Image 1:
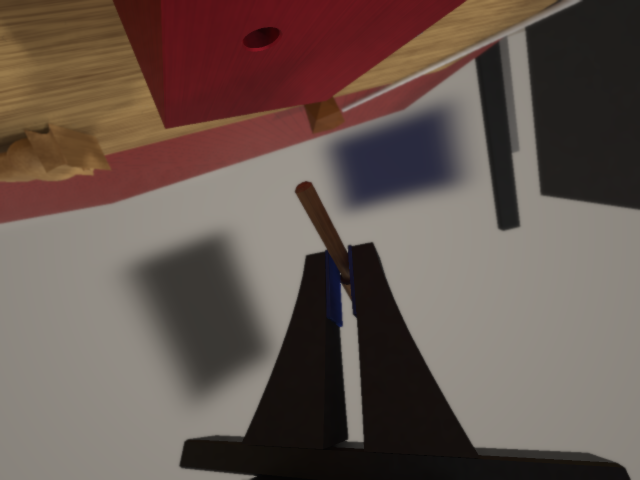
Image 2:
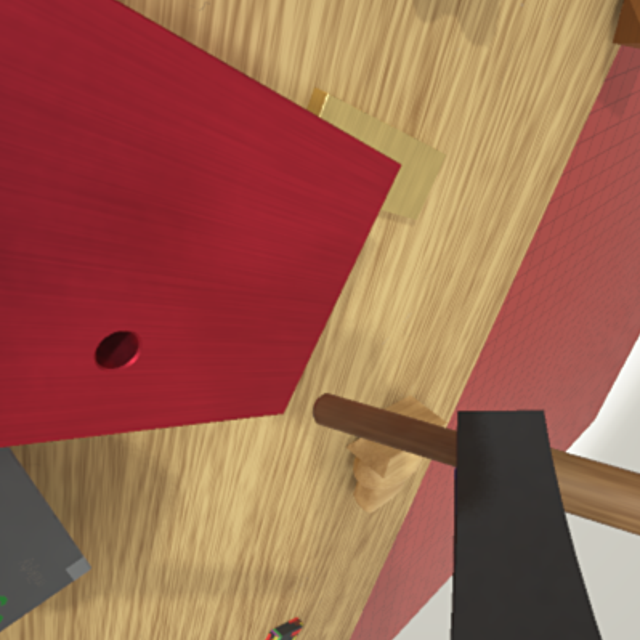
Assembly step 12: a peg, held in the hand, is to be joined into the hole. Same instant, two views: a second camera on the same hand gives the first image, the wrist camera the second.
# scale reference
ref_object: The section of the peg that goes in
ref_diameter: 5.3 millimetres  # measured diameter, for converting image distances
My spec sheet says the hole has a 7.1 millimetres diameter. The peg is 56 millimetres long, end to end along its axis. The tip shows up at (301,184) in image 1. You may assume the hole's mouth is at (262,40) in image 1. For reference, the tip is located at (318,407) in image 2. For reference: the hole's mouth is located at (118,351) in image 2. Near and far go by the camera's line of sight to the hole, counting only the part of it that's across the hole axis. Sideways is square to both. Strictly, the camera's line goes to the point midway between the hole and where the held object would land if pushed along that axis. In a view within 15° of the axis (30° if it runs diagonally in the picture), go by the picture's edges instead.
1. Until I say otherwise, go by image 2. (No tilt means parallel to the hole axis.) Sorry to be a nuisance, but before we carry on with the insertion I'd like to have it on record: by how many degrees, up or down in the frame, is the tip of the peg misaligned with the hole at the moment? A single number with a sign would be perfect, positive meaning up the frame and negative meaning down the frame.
-20.3°
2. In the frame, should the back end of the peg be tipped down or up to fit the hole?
down
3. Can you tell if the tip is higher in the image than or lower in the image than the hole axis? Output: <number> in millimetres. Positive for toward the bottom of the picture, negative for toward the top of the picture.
-13.9
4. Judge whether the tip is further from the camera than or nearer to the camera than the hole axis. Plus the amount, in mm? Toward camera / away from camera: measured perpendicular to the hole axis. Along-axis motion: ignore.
further, 9.5 mm
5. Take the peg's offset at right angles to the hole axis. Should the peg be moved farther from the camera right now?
No
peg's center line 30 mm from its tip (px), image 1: (343,262)
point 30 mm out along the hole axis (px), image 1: (309,195)
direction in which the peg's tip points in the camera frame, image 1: [-0.43, -0.75, -0.50]
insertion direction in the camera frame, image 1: [-0.29, -0.93, -0.23]
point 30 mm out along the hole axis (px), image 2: (238,462)
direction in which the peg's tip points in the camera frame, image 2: [-0.93, -0.26, 0.27]
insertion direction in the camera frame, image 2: [-0.75, -0.55, 0.36]
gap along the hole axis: 28.1 mm
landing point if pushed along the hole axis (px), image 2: (211,319)
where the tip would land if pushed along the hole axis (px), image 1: (268,74)
